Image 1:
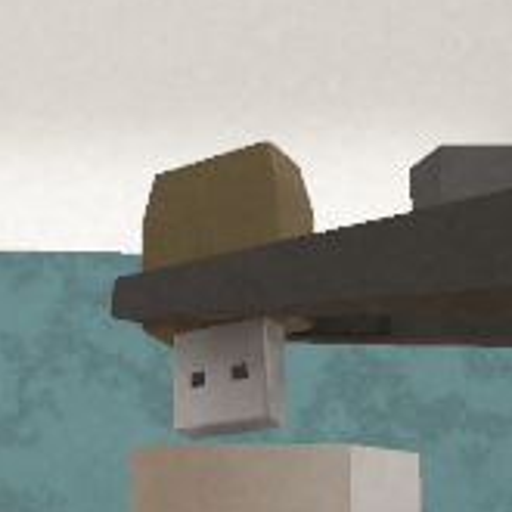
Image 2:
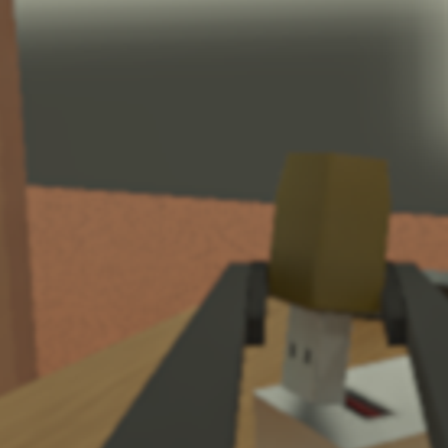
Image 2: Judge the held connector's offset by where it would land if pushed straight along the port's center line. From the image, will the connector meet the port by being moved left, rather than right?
No
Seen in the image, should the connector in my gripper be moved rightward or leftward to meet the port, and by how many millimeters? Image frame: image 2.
Rightward, 6.1 mm
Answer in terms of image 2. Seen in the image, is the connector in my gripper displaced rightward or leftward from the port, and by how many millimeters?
Leftward, 6.1 mm
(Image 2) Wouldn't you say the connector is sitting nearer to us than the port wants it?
Yes
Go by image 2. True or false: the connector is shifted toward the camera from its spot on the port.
True
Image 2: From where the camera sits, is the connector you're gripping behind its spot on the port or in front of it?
In front
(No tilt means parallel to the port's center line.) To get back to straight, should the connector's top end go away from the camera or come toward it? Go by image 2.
Toward
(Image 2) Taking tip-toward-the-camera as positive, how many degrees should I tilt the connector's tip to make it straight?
-11.4 degrees
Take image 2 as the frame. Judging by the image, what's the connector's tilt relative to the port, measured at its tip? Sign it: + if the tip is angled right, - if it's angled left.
-7.9°
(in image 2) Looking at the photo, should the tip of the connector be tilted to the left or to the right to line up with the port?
To the right.
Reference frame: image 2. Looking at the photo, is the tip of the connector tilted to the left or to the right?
To the left.
